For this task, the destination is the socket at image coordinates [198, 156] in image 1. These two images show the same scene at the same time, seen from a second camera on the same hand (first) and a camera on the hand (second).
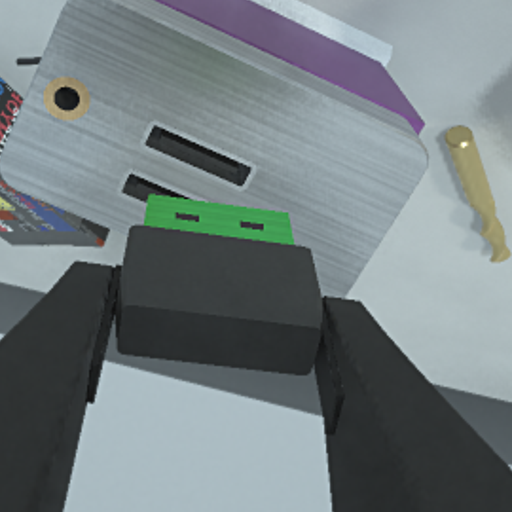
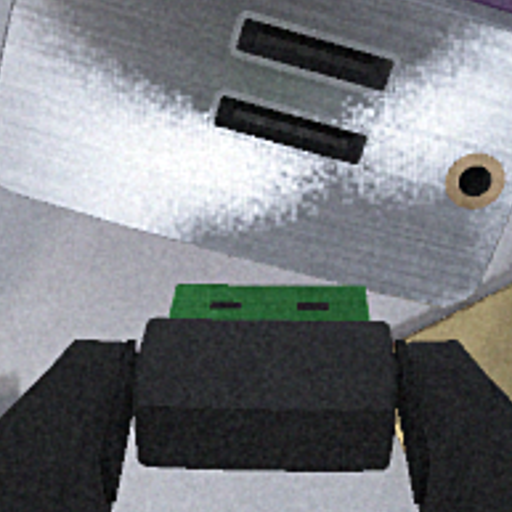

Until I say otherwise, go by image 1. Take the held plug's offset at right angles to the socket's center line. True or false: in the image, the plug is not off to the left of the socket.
True
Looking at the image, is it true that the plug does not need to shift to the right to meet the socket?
Yes
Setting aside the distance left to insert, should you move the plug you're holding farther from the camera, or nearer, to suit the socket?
Farther
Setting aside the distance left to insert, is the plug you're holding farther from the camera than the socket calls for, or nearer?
Nearer
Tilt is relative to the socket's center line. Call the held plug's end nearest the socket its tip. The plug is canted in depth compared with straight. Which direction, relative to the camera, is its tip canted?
Toward the camera
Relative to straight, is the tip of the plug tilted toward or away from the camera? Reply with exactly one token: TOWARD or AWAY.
TOWARD
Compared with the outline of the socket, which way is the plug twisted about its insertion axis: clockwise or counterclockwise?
It's twisted counterclockwise.
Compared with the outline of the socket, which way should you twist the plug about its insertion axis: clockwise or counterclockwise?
Twist it clockwise.
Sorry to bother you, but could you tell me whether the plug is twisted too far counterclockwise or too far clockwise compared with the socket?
Counterclockwise
